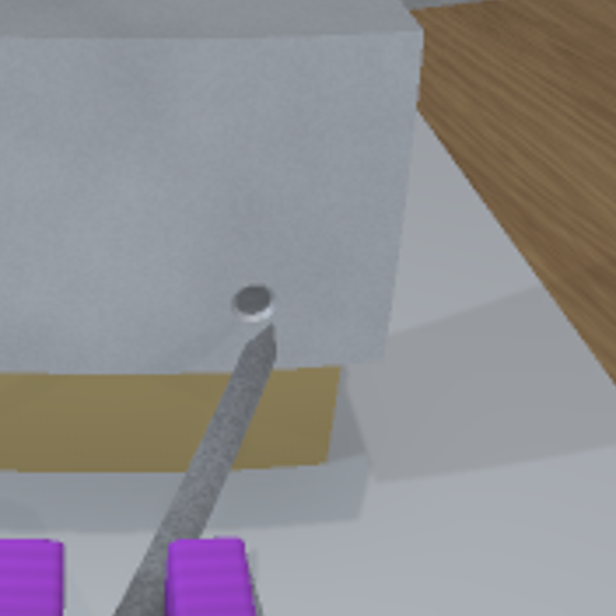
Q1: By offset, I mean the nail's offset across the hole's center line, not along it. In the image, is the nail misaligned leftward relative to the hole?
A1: No
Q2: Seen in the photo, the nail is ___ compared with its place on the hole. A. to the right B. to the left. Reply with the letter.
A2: A
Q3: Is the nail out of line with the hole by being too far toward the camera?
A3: Yes
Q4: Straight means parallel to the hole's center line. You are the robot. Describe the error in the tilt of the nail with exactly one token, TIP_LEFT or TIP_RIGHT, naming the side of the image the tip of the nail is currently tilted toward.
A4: TIP_RIGHT
